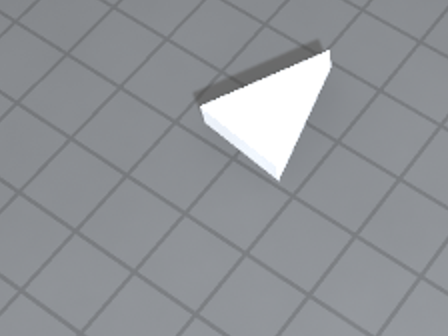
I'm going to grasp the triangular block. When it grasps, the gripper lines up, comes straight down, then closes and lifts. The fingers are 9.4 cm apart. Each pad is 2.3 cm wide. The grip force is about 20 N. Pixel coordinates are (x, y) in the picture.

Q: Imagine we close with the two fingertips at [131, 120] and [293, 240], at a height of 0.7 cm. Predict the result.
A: The fingers miss it, and close on air.
